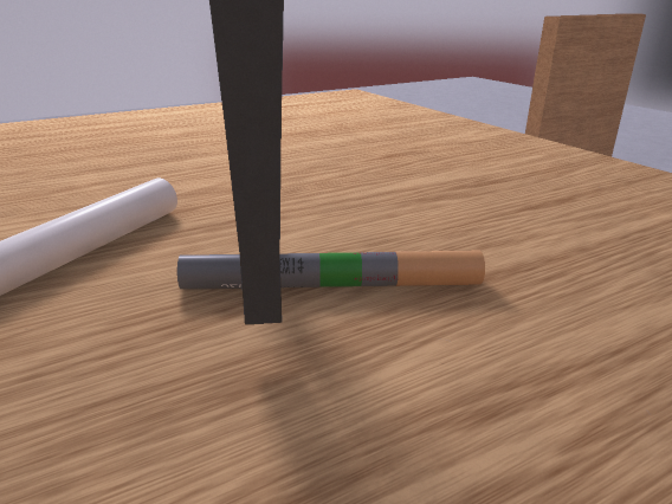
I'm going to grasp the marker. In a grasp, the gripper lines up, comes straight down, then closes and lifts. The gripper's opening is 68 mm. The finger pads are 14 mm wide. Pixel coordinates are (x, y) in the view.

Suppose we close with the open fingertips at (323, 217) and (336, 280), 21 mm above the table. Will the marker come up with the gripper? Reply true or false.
false
